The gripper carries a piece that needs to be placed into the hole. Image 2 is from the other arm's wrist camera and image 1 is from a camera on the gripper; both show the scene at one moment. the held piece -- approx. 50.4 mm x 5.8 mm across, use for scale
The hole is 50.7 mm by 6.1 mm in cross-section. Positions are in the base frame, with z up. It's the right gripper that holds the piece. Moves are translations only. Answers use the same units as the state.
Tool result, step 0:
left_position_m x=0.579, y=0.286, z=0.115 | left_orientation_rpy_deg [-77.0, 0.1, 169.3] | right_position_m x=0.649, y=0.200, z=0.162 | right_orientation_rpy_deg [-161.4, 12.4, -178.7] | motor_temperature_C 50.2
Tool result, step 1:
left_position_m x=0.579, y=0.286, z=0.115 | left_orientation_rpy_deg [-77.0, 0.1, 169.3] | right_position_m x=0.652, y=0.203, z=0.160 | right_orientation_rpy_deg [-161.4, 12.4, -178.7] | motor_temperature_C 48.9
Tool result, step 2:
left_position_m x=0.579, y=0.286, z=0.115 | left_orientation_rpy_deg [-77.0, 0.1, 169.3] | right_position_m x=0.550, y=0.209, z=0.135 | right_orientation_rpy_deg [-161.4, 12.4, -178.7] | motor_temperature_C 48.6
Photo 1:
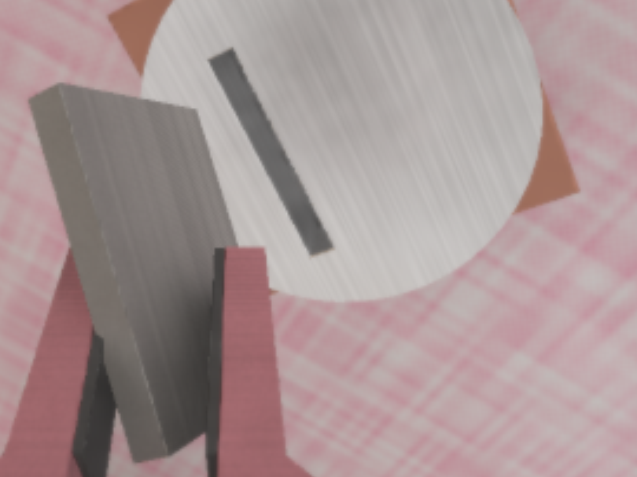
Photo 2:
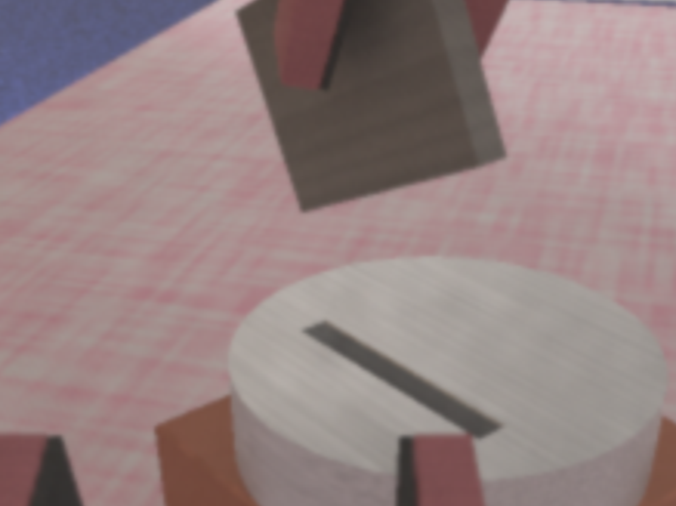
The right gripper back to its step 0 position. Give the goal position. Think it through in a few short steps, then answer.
Now at x=0.550, y=0.209, z=0.135
Move by x=0.099, y=-0.009, z=0.027
x: 0.550 + 0.099 = 0.649
y: 0.209 - 0.009 = 0.200
z: 0.135 + 0.027 = 0.162
Answer: x=0.649, y=0.200, z=0.162
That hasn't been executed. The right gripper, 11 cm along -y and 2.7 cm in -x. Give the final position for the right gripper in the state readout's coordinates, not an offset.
x=0.523, y=0.099, z=0.135
